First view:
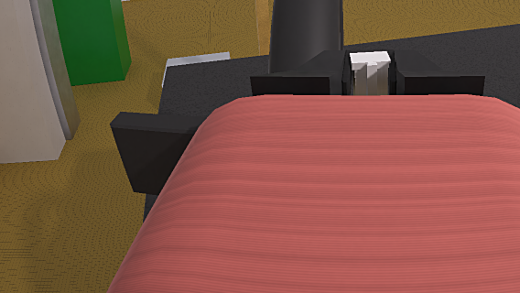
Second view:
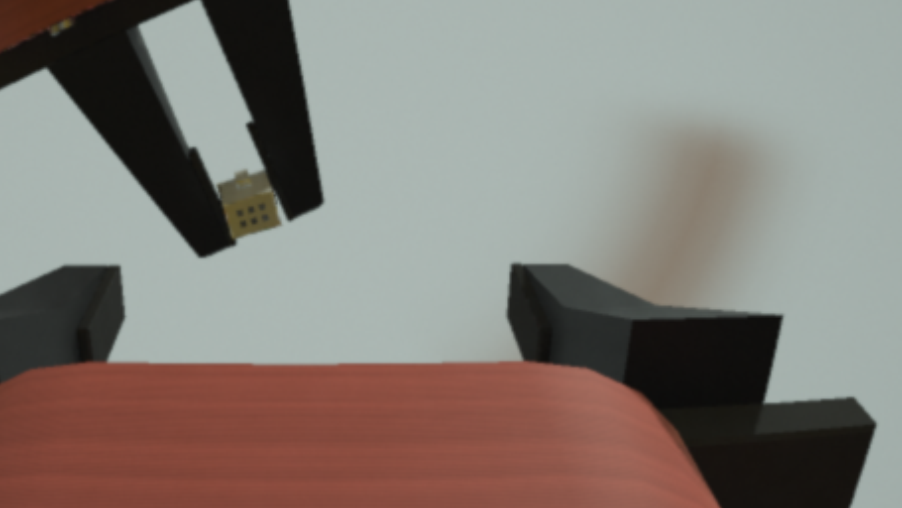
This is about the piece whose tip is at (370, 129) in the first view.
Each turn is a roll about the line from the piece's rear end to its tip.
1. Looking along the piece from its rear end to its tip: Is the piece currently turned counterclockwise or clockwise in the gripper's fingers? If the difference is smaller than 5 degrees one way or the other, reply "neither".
Counterclockwise

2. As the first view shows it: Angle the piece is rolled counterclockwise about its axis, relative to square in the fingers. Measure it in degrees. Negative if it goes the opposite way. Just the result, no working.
8
